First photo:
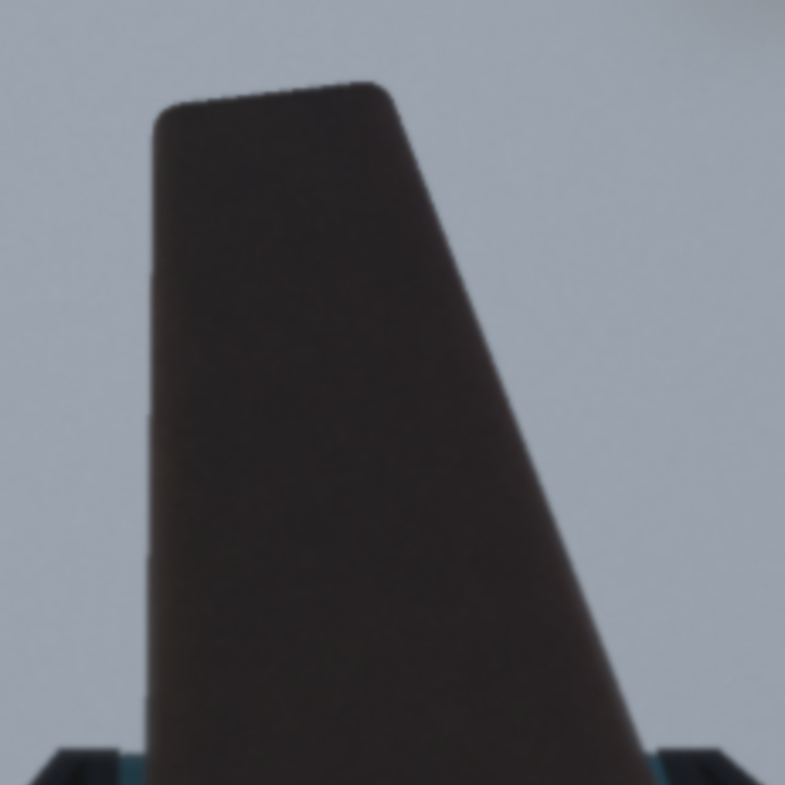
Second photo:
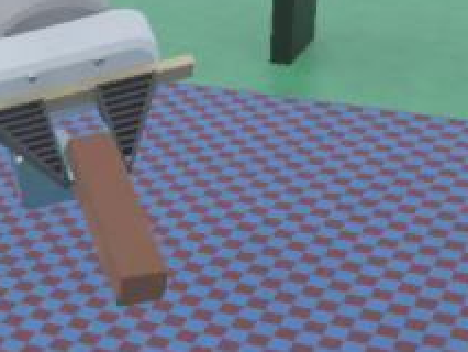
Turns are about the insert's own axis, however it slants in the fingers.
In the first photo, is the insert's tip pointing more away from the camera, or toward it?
away
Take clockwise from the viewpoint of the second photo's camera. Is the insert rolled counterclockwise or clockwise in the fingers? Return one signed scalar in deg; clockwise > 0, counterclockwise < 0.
7.3
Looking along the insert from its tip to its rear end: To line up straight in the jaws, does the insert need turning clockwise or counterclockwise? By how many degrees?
counterclockwise, 7.3 degrees
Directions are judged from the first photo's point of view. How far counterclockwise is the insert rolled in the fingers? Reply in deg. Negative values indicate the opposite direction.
7.3
